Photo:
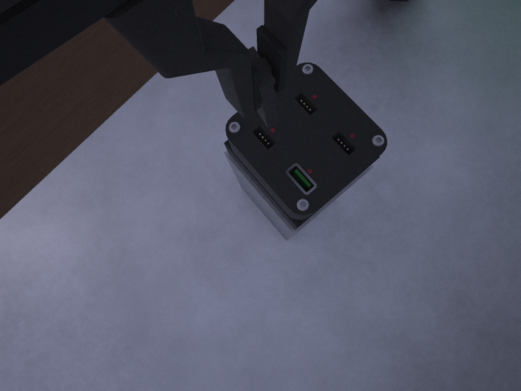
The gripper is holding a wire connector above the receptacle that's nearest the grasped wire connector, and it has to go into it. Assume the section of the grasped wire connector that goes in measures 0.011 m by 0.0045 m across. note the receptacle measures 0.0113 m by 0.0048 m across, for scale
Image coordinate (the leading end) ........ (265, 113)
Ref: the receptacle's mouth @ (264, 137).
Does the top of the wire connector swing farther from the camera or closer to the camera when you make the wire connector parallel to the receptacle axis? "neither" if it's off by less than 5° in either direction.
neither
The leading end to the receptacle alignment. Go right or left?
Left
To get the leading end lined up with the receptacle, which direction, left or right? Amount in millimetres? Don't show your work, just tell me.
Left, 1.3 mm
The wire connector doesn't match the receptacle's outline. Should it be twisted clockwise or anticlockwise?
anticlockwise
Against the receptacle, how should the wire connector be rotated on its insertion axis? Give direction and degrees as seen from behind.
Anticlockwise 11°
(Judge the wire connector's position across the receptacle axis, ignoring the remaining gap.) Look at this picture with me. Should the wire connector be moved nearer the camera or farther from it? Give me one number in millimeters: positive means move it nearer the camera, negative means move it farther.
+1.0 mm
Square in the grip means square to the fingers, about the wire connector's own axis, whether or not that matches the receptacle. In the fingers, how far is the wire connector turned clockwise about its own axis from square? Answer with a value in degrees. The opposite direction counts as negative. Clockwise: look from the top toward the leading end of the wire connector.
11
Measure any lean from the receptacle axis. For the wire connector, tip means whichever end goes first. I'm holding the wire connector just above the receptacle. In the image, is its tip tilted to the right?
Yes
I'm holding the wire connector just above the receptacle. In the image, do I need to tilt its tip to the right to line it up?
No
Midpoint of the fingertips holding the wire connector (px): (259, 89)
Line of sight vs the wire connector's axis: 26°
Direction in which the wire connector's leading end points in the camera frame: [0.10, 0.17, 0.98]
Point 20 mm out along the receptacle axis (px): (262, 117)
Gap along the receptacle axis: 20.9 mm
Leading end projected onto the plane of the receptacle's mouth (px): (266, 135)
